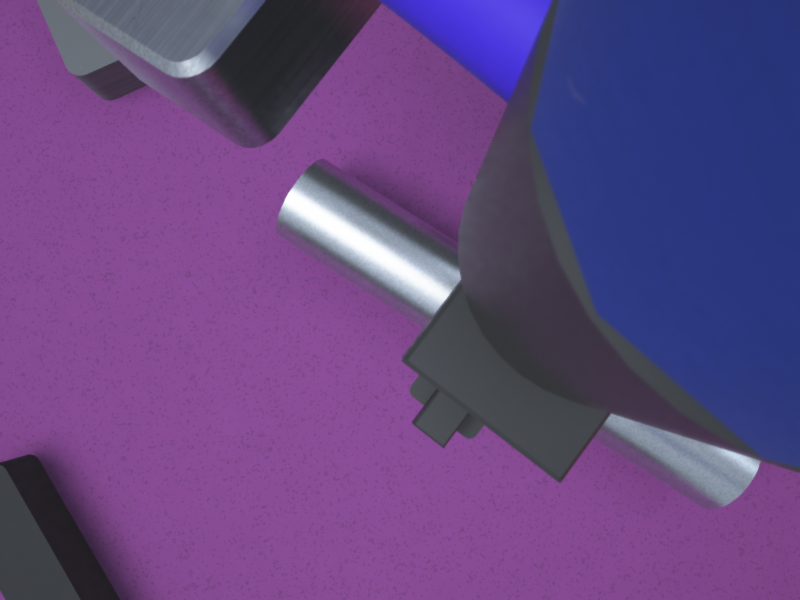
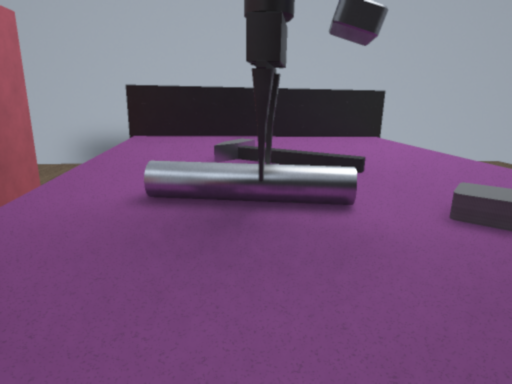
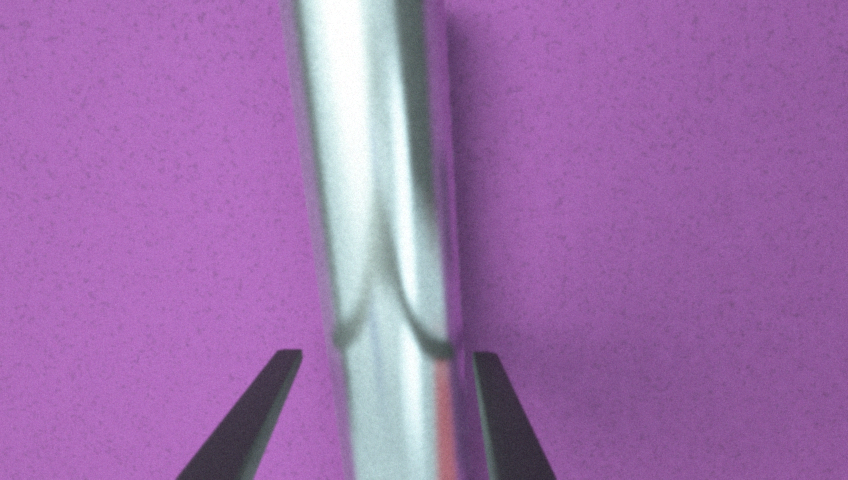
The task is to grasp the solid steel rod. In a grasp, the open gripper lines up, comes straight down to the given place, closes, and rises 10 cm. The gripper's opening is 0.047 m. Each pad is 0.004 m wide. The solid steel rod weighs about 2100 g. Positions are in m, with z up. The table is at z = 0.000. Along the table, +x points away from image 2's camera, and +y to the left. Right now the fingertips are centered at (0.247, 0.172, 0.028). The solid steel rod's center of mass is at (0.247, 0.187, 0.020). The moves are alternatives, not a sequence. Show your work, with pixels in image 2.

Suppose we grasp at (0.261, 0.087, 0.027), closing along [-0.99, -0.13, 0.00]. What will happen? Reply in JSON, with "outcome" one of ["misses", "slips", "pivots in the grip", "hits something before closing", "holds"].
Open fingertips: (333, 170) and (348, 179)
Their height above the table: 0.027 m
Way in: a finger hits the solid steel rod at (351, 167).
Answer: {"outcome": "hits something before closing"}

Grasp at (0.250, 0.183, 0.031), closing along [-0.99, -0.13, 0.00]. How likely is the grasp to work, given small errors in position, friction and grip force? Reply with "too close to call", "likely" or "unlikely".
Open fingertips: (252, 167) and (257, 176)
Their height above the table: 0.031 m
Way in: clear.
The fingers overlap it by 0.008 m from their tips.
They meet a corner or a slope.
That's too steep for friction to hold.
Answer: unlikely
